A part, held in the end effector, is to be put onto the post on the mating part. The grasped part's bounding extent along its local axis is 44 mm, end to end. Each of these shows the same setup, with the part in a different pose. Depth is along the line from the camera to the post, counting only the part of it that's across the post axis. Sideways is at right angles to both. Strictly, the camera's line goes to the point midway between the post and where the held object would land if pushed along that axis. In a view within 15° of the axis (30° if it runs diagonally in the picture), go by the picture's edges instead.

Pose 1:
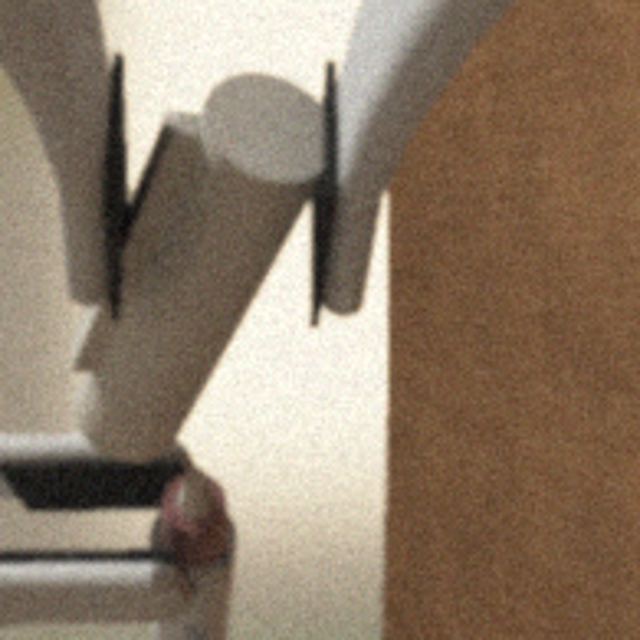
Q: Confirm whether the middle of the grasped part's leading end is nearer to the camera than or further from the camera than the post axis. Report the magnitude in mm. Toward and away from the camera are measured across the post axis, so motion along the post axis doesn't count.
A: Further, 5 mm
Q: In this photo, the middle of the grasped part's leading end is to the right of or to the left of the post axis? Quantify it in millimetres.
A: Left, 7 mm
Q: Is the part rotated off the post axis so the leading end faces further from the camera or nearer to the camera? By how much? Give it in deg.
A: Nearer, 6°
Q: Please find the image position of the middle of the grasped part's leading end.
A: [126, 414]
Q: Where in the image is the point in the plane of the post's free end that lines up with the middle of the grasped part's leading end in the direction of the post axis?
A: [127, 436]
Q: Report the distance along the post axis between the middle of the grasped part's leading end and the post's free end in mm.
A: 5 mm

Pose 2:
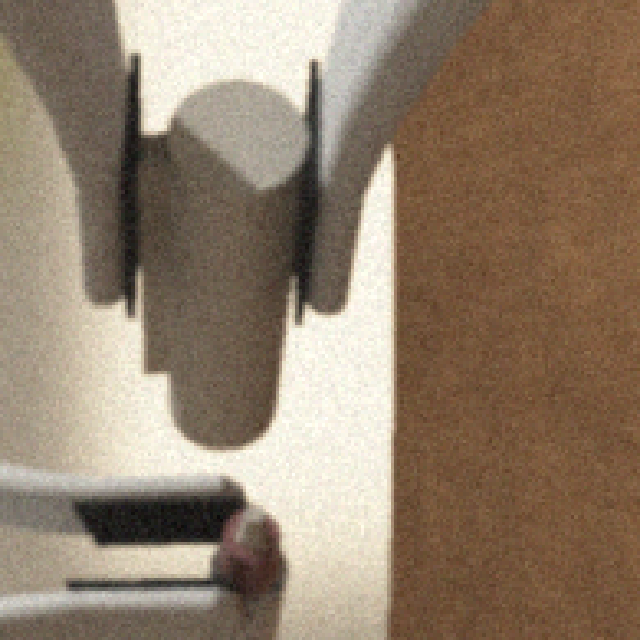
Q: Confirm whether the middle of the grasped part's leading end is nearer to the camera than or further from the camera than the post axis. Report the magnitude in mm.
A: 0 mm
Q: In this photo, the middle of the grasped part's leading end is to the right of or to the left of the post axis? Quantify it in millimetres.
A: Left, 4 mm
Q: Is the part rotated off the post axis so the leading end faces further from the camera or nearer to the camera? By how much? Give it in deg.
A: 0°
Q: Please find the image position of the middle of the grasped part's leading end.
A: [222, 403]
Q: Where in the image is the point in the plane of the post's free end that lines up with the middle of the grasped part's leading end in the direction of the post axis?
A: [215, 509]
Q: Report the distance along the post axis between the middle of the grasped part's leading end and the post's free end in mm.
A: 25 mm

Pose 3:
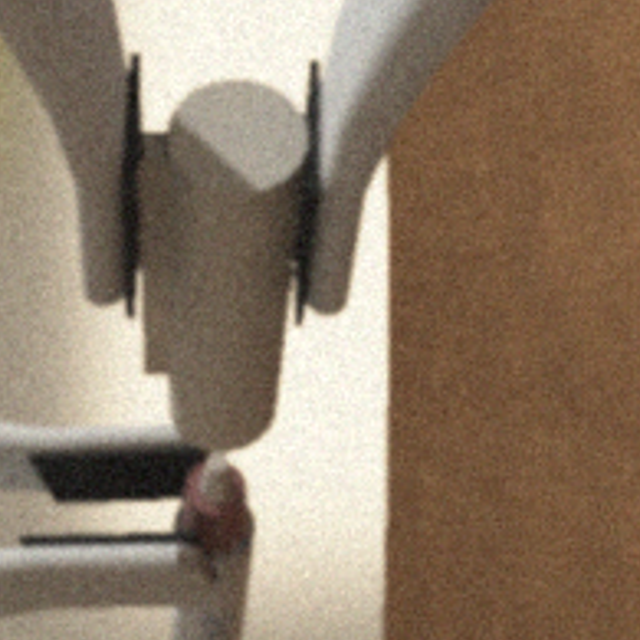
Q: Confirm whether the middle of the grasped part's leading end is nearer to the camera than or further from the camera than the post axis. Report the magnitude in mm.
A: 0 mm
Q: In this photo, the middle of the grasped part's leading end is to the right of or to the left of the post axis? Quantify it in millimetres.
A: 0 mm
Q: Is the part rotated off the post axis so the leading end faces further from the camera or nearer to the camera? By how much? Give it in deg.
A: 0°
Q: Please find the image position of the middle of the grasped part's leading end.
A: [222, 404]
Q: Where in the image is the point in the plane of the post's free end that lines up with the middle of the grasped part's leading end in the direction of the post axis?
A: [218, 461]
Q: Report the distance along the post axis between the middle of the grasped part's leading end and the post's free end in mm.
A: 13 mm

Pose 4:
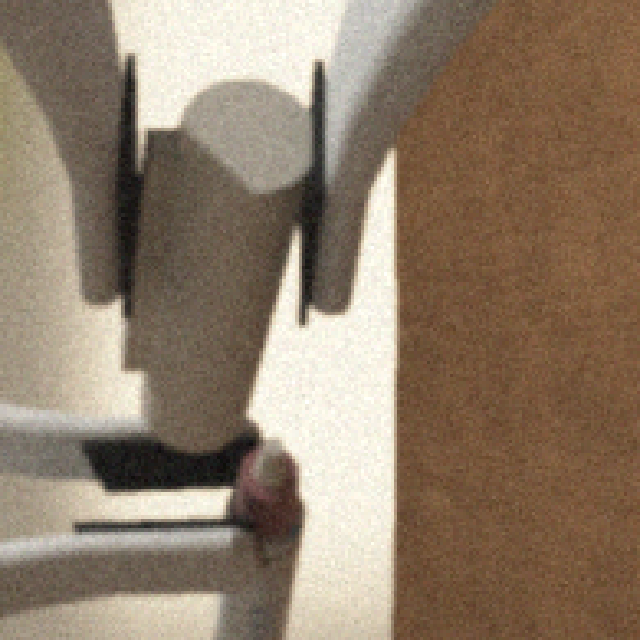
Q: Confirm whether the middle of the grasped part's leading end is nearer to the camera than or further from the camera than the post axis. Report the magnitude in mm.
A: Nearer, 3 mm
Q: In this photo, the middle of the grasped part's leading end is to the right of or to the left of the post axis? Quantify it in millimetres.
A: Left, 8 mm
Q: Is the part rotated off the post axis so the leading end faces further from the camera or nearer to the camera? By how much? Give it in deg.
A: Further, 1°
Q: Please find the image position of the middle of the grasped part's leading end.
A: [193, 404]
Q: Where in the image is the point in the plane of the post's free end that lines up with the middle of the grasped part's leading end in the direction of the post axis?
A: [191, 466]
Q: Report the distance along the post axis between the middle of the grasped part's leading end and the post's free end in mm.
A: 14 mm

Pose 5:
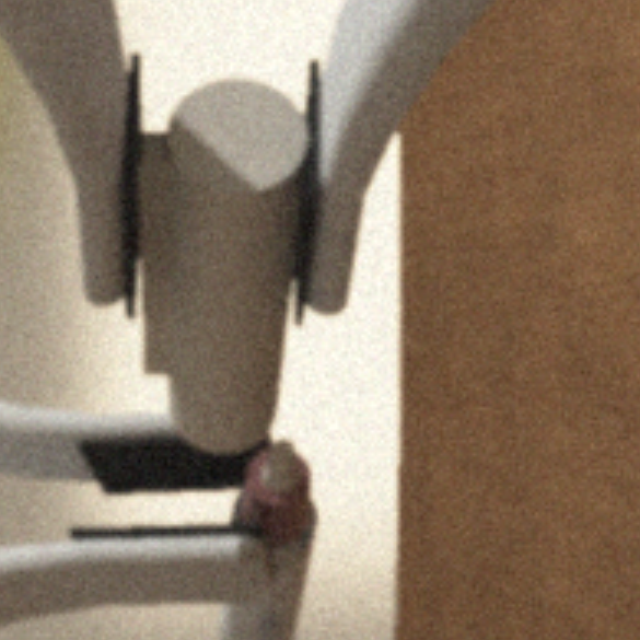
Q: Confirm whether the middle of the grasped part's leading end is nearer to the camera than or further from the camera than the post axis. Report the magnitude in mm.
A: Further, 3 mm
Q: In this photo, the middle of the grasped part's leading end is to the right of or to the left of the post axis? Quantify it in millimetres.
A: Left, 6 mm
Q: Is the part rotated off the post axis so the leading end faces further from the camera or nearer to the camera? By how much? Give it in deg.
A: 0°
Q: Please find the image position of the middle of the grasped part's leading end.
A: [223, 405]
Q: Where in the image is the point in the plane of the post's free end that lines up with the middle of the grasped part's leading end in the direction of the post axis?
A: [222, 417]
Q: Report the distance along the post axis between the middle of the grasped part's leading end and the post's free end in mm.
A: 3 mm

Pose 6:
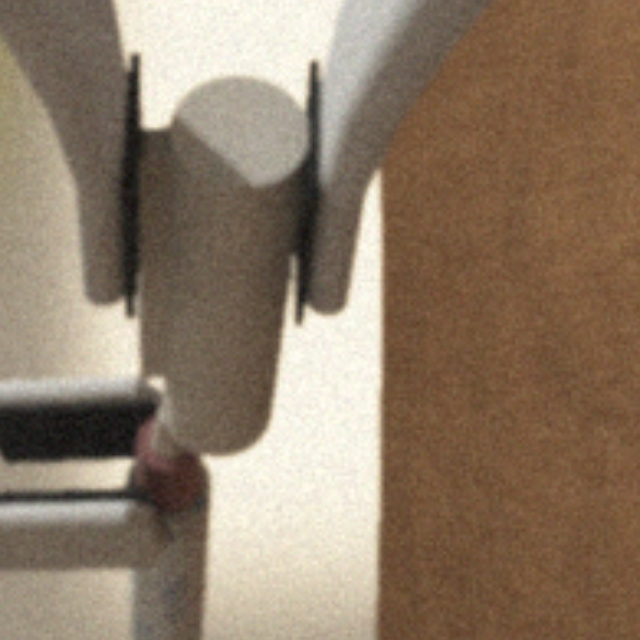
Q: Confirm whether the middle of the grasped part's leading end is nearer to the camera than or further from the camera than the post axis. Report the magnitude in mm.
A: Nearer, 1 mm
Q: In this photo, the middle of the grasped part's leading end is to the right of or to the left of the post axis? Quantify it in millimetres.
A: Right, 5 mm
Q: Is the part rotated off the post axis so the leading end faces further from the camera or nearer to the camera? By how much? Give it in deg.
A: Nearer, 1°
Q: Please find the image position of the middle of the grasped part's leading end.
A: [217, 409]
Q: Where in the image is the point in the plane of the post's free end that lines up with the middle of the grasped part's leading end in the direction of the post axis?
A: [216, 422]
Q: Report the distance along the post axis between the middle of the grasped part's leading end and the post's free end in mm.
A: 3 mm

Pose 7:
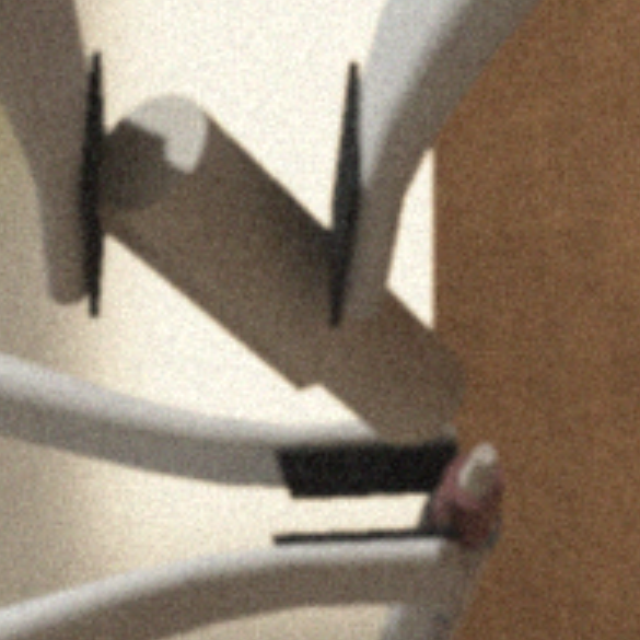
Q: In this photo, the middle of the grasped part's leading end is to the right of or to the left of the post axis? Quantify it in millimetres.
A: Left, 8 mm
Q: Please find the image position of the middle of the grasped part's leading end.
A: [417, 394]
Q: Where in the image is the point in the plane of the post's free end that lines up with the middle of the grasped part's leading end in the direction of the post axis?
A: [400, 457]
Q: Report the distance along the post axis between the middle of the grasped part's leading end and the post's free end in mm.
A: 14 mm

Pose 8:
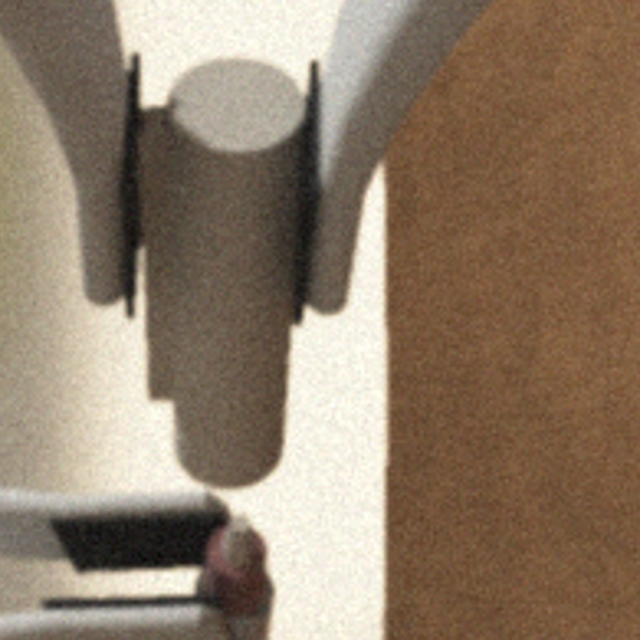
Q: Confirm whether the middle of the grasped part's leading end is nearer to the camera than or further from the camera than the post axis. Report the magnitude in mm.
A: Nearer, 2 mm
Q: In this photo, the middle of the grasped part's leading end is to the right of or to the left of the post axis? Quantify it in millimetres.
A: Left, 2 mm
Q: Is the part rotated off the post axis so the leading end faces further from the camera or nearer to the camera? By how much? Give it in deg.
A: Nearer, 6°
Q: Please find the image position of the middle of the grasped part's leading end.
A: [228, 446]
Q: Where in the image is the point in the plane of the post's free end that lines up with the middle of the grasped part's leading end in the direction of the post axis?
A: [222, 534]
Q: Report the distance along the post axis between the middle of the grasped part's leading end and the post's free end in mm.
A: 18 mm
